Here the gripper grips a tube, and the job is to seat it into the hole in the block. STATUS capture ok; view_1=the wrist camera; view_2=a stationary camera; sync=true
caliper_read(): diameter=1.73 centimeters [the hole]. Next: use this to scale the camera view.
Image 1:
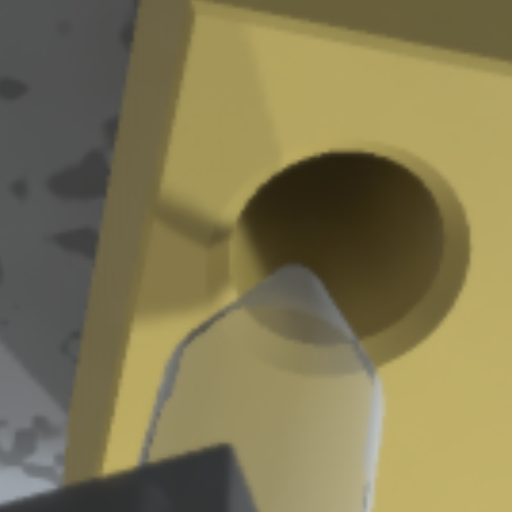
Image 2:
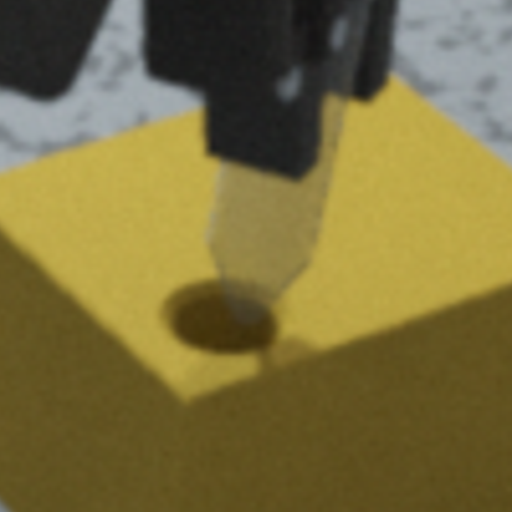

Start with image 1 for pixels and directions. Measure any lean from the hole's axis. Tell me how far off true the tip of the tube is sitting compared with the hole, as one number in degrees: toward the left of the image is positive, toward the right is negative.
-8.9°
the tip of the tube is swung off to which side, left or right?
right
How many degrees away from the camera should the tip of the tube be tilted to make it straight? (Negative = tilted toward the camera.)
-2.3°
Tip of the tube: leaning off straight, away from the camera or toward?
Away
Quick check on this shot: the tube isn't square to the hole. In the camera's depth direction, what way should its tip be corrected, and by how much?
Toward the camera, 2.3°
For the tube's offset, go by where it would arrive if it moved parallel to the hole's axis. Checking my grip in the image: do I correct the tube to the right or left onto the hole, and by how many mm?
Right, 3.5 mm
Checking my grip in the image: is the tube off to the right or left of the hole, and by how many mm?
Left, 3.5 mm
